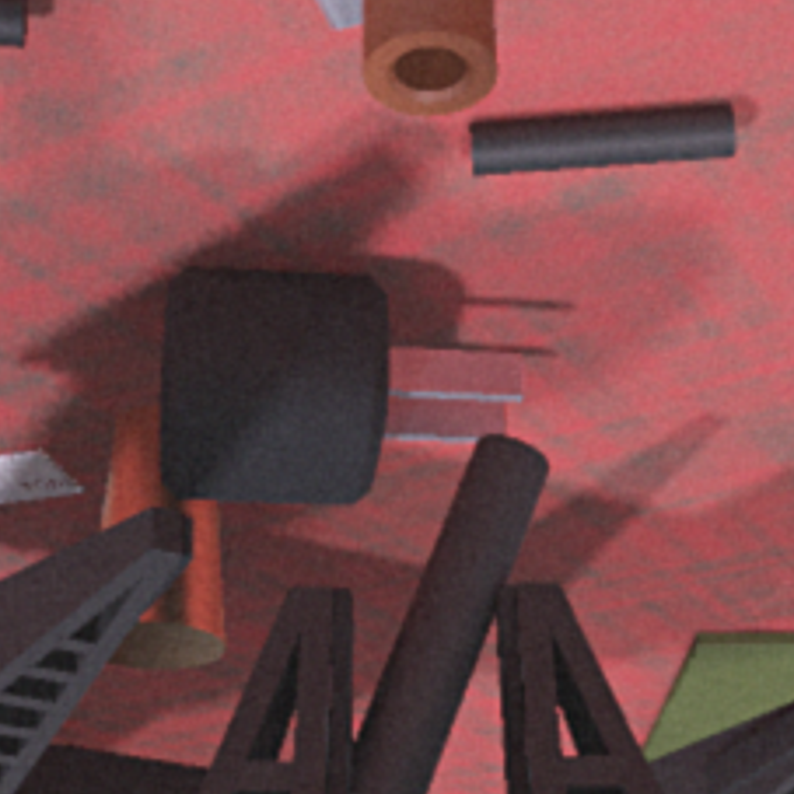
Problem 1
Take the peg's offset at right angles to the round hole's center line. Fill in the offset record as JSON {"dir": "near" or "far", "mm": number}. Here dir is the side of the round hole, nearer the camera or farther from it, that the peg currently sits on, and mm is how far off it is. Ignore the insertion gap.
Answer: {"dir": "far", "mm": 3}
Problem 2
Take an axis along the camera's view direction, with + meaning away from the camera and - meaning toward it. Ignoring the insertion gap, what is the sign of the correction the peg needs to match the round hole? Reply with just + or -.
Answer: -
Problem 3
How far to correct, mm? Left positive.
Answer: 5 mm
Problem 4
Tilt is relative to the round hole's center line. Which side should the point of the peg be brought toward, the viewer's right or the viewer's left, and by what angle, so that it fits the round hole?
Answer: The viewer's left, 22°
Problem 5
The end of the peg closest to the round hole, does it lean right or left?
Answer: It leans right.
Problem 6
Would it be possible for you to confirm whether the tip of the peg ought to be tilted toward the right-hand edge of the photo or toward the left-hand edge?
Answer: It ought to be tilted toward the left-hand edge.
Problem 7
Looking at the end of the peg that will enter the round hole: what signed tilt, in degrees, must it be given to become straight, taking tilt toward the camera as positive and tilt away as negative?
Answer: 4°
